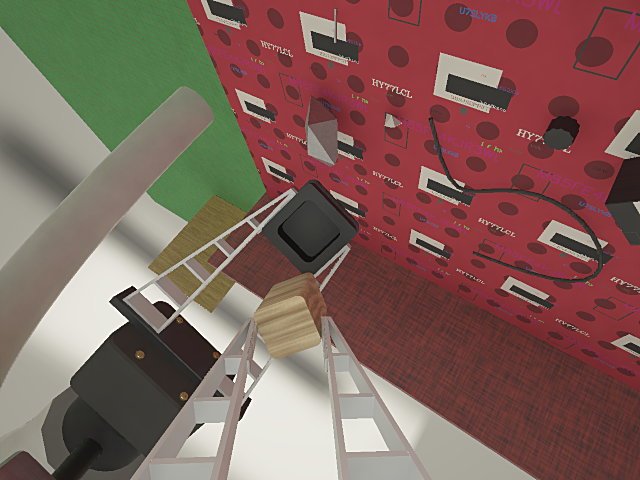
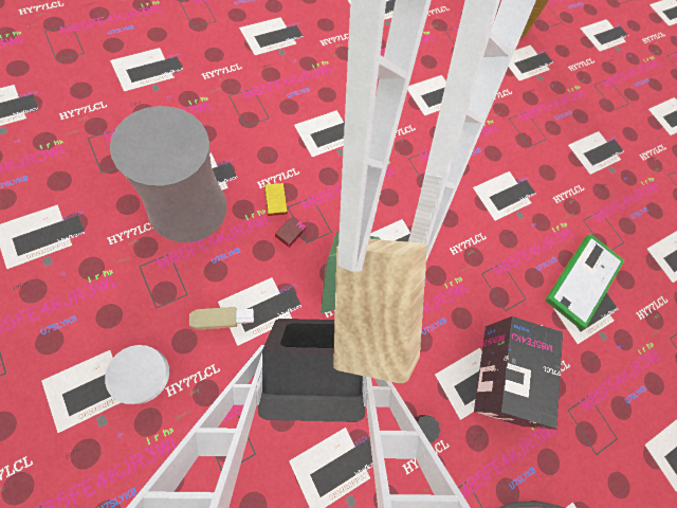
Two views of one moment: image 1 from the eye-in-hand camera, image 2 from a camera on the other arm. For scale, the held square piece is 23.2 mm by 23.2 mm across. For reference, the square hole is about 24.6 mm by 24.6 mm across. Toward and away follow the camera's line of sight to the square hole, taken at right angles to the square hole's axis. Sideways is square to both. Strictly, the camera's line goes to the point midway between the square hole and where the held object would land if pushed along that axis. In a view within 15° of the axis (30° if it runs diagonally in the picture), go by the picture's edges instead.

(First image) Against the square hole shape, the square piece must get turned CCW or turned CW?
CCW

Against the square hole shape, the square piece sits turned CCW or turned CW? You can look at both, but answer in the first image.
CW

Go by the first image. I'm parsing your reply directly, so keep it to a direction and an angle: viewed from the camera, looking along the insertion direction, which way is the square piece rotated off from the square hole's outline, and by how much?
clockwise 22°

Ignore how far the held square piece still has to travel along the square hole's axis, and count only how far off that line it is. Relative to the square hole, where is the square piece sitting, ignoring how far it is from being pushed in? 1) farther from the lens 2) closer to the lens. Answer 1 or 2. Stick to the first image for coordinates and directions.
1

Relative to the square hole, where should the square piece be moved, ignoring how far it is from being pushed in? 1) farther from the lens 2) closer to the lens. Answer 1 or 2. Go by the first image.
2

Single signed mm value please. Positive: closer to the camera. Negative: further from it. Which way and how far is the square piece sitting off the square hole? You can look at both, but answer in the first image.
-32.7

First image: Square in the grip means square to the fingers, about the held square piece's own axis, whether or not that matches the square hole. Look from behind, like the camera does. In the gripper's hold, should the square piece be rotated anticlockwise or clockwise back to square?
It should be rotated clockwise by 22 degrees.

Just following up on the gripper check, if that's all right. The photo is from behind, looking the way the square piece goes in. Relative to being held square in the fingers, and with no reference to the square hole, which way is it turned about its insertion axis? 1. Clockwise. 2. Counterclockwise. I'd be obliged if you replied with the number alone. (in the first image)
2
